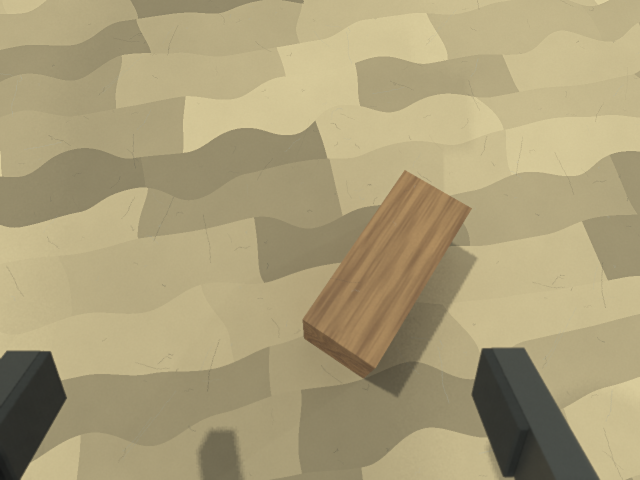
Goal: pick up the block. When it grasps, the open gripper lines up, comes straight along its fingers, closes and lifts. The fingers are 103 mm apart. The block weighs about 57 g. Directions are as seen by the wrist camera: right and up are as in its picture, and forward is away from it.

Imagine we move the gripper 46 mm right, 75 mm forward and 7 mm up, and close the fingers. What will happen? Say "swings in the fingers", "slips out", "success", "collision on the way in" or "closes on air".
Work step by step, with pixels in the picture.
Open fingertips: [274, 304] and [528, 303]
Their height above the table: 24 mm
Way in: clear.
The fingers overlap it by 32 mm from their tips.
Width at the pads: 40 mm
Once gripped, the pads press on it head-on.
Weight: about 57 g
Center of mass: [383, 276]
The pads can hold that.
Answer: success

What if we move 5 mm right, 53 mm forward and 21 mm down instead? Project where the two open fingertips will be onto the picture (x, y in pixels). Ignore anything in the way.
[153, 392] and [441, 390]

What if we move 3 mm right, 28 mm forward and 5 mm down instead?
[119, 365] and [455, 362]

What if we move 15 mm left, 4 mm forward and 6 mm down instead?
[9, 394] and [414, 390]

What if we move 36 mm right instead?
[207, 374] and [620, 371]
